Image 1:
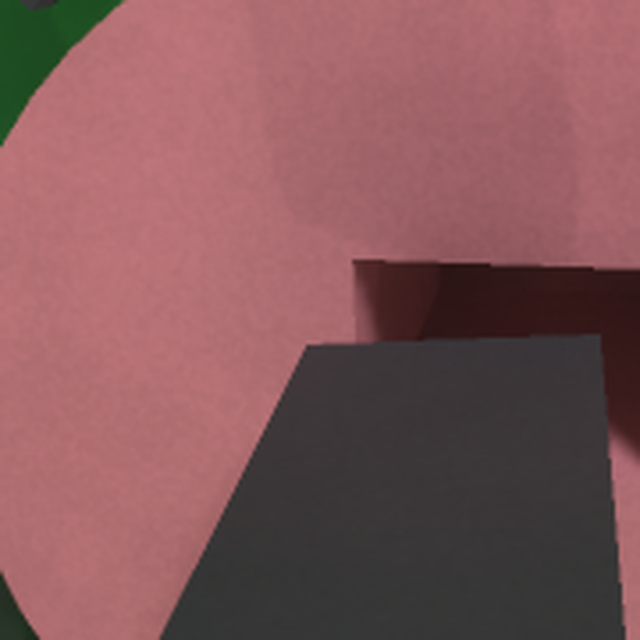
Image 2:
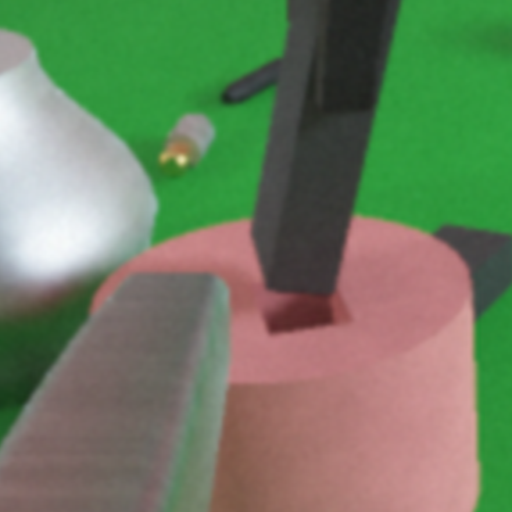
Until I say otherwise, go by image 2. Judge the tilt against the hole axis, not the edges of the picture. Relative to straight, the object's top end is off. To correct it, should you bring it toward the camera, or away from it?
away

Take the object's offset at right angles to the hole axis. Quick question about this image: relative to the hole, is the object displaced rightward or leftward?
It's displaced leftward.

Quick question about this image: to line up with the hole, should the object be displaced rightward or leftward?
It should be displaced rightward.

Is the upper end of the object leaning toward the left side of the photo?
No

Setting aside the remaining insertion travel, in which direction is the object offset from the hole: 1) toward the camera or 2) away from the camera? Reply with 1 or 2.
2
